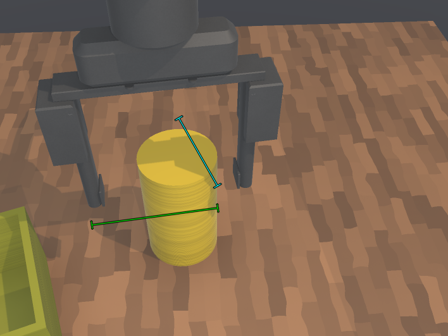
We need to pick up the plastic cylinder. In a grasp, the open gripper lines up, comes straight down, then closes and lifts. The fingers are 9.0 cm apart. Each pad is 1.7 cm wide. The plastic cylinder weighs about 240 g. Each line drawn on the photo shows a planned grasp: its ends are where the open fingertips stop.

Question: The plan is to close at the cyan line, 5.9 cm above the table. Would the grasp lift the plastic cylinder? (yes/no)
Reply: no
